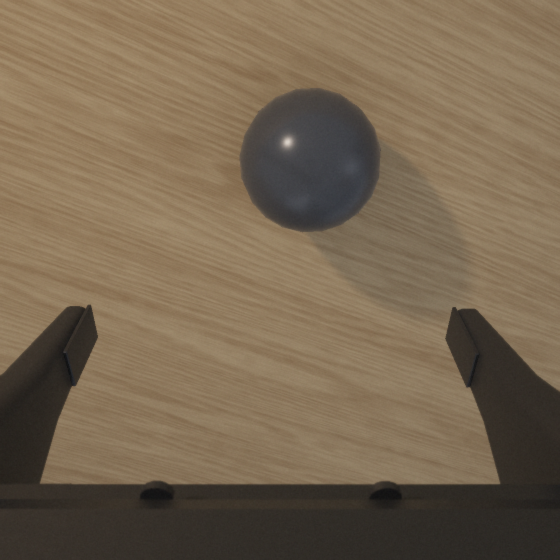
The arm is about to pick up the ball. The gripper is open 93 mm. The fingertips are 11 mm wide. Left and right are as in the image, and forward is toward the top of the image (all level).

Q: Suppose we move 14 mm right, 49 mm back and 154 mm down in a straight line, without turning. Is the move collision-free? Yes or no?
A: Yes
